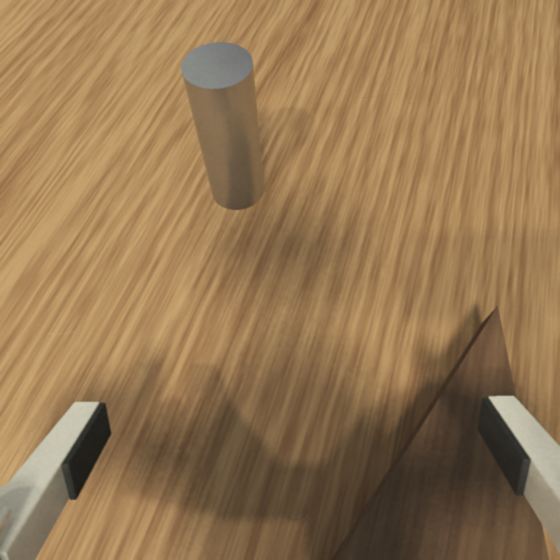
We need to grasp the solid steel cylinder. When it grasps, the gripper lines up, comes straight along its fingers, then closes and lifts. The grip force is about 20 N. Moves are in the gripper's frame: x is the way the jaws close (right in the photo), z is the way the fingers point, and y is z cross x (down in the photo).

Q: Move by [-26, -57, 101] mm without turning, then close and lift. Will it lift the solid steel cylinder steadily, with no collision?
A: Yes.
